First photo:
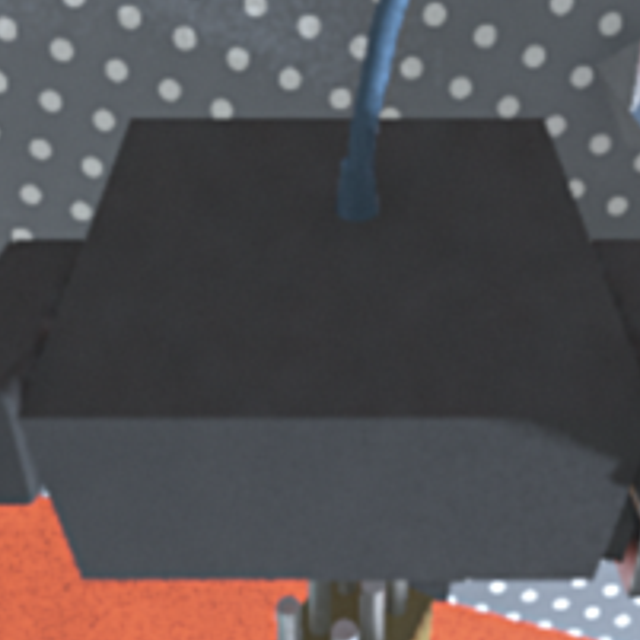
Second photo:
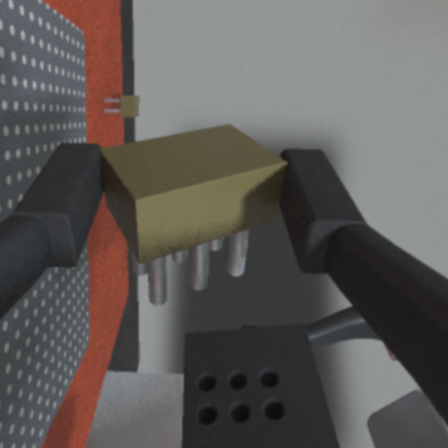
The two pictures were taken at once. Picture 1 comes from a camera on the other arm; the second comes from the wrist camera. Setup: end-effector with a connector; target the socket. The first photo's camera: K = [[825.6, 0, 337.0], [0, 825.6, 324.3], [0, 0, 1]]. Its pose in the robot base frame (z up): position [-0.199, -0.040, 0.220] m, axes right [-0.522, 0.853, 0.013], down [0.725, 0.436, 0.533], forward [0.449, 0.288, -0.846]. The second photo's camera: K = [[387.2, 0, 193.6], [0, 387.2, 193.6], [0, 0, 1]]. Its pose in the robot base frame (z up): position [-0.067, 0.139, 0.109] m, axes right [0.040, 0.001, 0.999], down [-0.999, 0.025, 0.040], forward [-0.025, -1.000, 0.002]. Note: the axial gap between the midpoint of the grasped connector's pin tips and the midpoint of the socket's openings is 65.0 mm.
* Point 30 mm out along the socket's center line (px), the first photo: [351, 505]
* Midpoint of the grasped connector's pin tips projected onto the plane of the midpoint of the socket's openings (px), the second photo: [214, 395]
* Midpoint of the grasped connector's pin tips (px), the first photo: [345, 572]
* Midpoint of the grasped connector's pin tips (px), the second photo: [188, 269]
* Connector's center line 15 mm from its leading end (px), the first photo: [345, 622]
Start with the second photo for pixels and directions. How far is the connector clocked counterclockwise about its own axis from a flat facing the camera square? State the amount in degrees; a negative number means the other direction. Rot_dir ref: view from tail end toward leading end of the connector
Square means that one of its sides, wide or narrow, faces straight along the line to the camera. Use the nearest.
28.0
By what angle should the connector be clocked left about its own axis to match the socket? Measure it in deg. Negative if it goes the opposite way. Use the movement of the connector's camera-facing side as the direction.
28.0
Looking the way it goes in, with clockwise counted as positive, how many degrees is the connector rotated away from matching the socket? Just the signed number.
-28.0
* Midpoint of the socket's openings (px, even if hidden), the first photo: [353, 374]
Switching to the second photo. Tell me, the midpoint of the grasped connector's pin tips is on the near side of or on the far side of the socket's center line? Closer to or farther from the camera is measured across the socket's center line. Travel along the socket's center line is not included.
Far side
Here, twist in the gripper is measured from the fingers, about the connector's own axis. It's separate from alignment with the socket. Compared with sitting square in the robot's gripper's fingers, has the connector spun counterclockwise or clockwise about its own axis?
Counterclockwise
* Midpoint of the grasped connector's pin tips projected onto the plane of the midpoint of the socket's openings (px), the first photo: [348, 329]
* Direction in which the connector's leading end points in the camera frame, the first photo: [0.00, -0.84, -0.54]
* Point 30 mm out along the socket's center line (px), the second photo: [231, 345]
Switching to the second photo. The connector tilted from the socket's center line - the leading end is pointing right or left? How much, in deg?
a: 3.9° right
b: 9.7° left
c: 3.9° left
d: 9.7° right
b
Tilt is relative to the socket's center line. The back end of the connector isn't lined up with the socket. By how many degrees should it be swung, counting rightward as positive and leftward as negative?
-9.7°
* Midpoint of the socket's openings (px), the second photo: [238, 395]
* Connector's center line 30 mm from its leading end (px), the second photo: [191, 179]
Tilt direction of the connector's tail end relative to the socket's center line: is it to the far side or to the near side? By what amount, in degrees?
Near side, 1.1°
